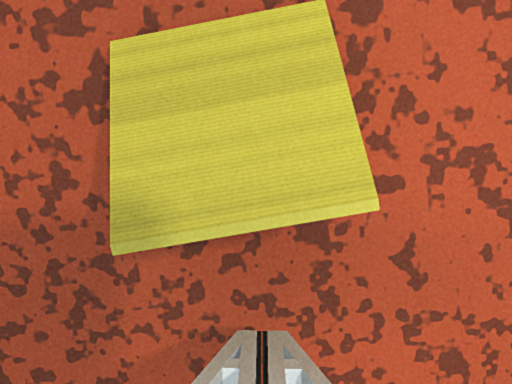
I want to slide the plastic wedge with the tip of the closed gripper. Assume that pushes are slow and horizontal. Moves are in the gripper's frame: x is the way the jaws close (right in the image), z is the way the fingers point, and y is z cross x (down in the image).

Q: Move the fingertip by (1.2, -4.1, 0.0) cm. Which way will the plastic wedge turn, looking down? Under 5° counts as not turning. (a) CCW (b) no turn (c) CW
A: a
